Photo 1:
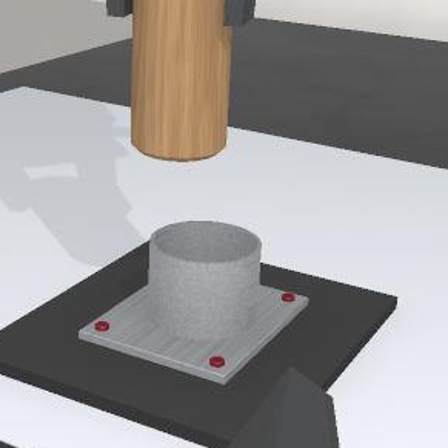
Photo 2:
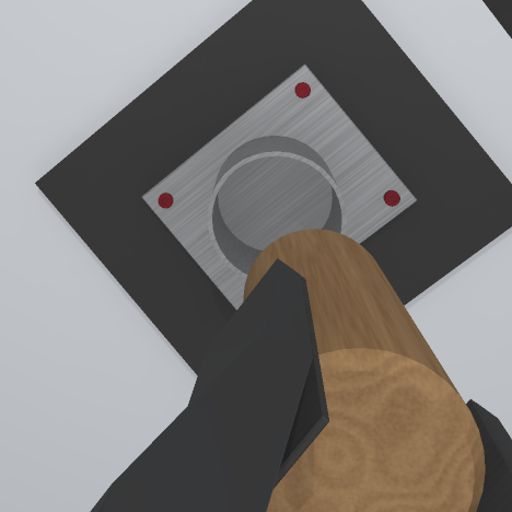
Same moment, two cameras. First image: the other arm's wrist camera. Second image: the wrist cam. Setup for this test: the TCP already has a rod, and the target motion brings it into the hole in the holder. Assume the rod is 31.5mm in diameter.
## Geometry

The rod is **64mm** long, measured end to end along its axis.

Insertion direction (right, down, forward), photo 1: [-0.04, 0.96, 0.28]
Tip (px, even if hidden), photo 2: (314, 296)
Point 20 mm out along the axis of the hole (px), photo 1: (208, 183)
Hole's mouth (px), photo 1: (205, 241)
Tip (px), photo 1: (178, 147)
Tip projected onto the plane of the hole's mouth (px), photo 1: (175, 234)
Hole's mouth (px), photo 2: (276, 219)
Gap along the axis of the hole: 30.6 mm

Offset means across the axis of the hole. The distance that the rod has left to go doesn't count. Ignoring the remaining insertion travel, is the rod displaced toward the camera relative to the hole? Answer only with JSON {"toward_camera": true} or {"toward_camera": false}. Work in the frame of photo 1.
{"toward_camera": false}

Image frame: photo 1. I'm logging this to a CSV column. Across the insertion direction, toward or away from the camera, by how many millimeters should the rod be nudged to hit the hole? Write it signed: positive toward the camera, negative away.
4.9

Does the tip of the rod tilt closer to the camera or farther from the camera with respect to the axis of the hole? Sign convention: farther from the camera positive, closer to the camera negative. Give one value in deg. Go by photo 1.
3
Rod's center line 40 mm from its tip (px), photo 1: (182, 27)
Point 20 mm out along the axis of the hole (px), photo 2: (278, 243)
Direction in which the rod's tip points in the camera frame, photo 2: [0.06, -0.06, 1.00]
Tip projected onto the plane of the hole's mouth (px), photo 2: (305, 250)
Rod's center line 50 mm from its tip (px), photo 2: (347, 417)
